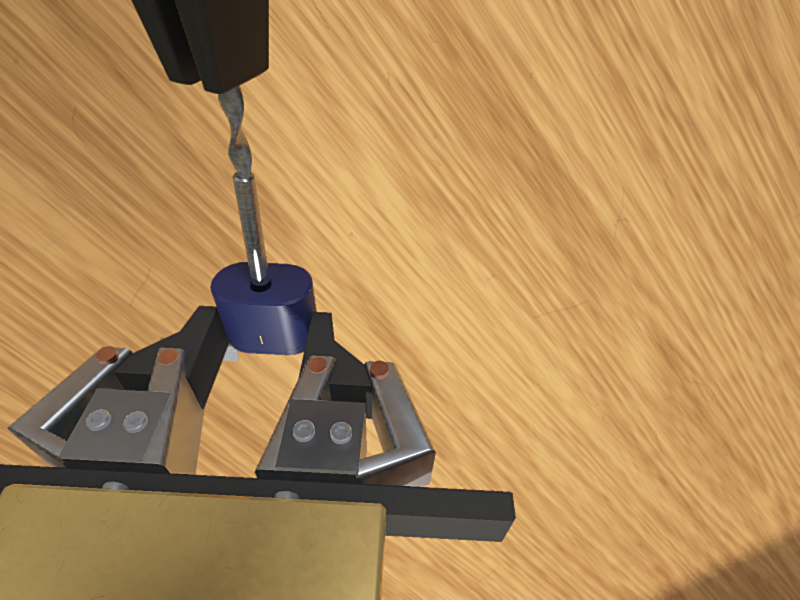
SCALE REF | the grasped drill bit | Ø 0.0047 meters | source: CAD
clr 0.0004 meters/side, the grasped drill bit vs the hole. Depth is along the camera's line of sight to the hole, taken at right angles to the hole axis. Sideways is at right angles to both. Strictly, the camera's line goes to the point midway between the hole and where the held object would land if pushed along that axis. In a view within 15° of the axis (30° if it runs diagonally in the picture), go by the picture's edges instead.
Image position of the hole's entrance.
(260, 284)
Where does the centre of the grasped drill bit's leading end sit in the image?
(260, 280)
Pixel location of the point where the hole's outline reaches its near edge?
(262, 291)
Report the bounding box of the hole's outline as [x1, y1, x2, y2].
[250, 277, 271, 291]
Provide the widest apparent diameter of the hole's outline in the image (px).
21 px
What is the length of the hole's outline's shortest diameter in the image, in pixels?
14 px
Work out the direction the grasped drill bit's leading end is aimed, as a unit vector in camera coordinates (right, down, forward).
[-0.09, 0.70, 0.71]
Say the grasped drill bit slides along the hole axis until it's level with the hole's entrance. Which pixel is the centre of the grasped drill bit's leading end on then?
(261, 283)
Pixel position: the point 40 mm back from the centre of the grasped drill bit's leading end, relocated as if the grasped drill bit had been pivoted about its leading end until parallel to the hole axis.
(225, 139)
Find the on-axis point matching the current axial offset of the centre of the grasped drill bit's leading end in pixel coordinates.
(259, 281)
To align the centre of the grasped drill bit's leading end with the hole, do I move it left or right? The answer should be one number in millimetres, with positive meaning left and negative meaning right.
0
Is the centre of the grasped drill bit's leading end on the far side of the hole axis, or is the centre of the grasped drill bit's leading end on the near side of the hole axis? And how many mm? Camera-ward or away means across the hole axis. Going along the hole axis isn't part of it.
0 mm
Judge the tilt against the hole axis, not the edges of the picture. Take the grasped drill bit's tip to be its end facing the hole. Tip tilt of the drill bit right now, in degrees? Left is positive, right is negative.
+3°
